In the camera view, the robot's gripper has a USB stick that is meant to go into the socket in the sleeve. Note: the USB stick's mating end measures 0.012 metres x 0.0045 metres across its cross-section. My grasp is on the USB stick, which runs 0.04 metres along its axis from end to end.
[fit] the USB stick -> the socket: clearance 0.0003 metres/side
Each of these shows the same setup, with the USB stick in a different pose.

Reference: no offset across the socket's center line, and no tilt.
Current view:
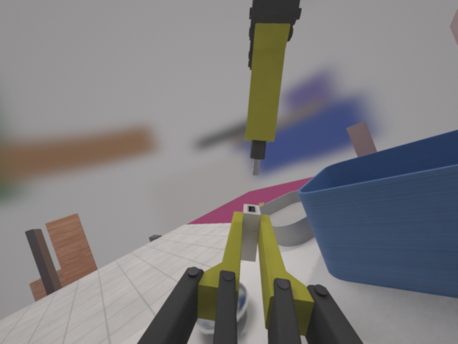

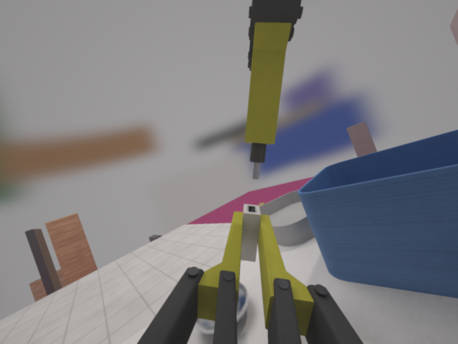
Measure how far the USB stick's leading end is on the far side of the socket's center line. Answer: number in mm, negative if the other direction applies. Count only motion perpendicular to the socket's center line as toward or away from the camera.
-3.5

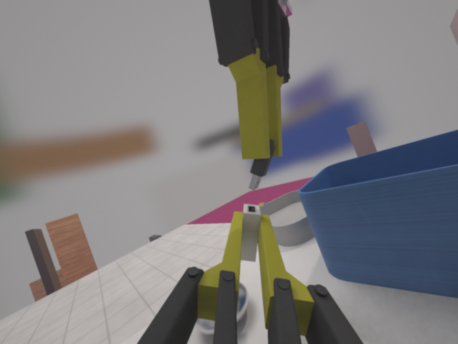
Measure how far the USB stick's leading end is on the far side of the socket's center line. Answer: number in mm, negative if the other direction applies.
4.1

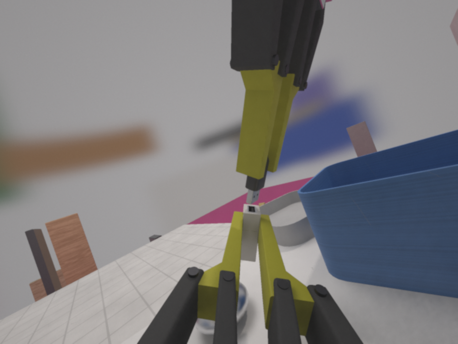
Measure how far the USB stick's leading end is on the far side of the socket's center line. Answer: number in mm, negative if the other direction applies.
3.0

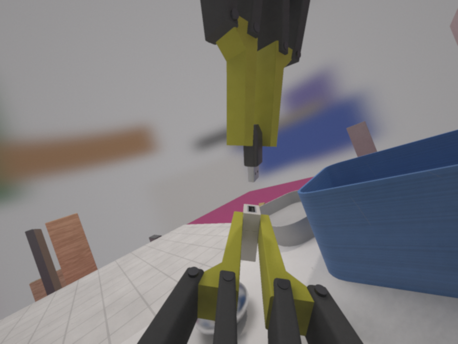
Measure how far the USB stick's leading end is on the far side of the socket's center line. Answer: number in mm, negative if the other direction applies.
-1.9

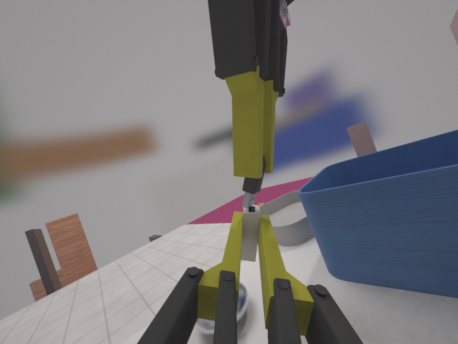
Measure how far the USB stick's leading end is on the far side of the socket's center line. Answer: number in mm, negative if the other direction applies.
-1.6

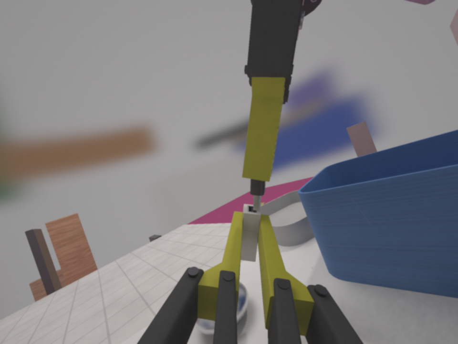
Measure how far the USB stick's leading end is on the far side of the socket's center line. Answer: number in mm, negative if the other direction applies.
0.8

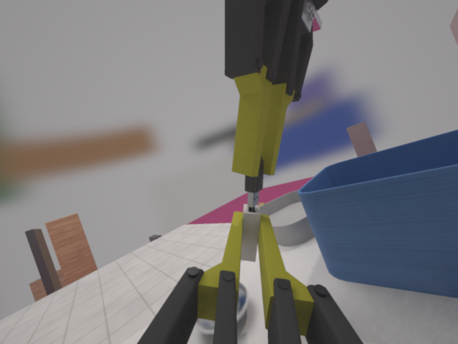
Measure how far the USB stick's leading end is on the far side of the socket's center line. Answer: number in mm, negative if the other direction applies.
1.5
